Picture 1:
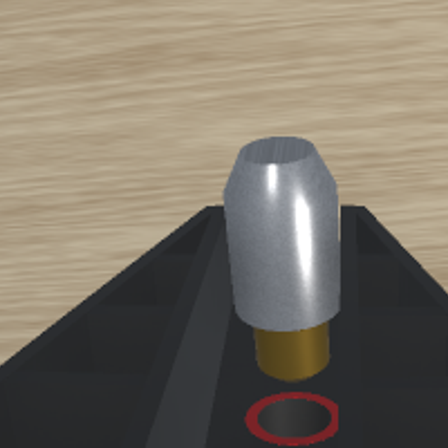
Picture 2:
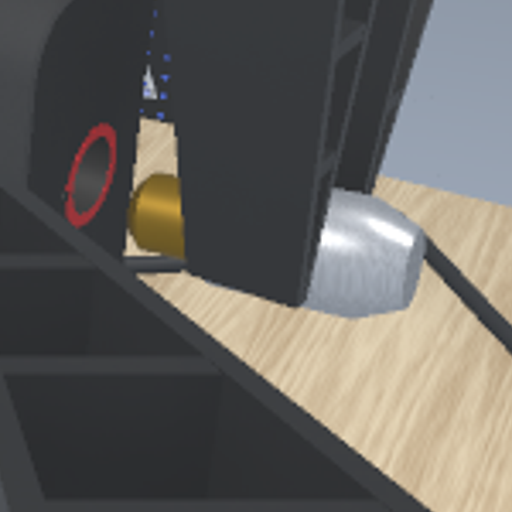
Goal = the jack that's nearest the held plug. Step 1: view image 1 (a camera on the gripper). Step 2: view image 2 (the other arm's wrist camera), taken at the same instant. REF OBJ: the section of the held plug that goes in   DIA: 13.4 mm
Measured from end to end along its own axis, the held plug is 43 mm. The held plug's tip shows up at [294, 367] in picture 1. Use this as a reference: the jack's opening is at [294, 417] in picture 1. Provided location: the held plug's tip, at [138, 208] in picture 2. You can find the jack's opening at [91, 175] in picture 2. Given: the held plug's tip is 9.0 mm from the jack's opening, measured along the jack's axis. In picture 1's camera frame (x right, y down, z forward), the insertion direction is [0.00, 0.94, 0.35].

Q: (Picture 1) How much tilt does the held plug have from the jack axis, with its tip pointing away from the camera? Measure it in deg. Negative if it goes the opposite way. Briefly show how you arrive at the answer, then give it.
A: Tip at [294, 367]
30 mm back along its center line: [282, 221]
If it were straight, that would be at [290, 215]
The difference has a component of 5.0 px toward the camera
At about 2.12 px/mm, that's 5.0 / 2.12 = 2.4 mm
Its rear end leans asin(2.4 / 30) = 5° that way, so its tip points away from the camera
So: +5

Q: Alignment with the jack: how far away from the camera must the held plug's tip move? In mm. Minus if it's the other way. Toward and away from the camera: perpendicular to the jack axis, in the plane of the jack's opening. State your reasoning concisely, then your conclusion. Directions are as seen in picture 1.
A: Picture 1: tip at [294, 367], jack at [294, 417]
Picture 2: tip at [138, 208], jack at [91, 175]
Let g be the gap along the axis, d the offset away from picture 1's camera, and s the offset to the right in picture 1
s ≈ 0.2 mm
In picture 1 it looks 9.4 mm out along the axis: 0.84 g + 0.54 d = 9.4
In picture 2 it looks 3.0 mm across the axis (down is positive): 0.86 d + 0.51 s = 3.0
Solving: g = 9.0 mm, d = 3.4 mm
So: -3.4
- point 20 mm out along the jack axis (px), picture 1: [291, 322]
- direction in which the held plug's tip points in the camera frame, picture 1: [0.04, 0.91, 0.42]
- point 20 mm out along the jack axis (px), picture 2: [204, 210]
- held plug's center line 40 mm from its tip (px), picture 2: [392, 264]
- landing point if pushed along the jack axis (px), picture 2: [89, 192]
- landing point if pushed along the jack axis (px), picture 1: [295, 408]

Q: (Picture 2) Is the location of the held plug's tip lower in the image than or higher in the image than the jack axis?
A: lower
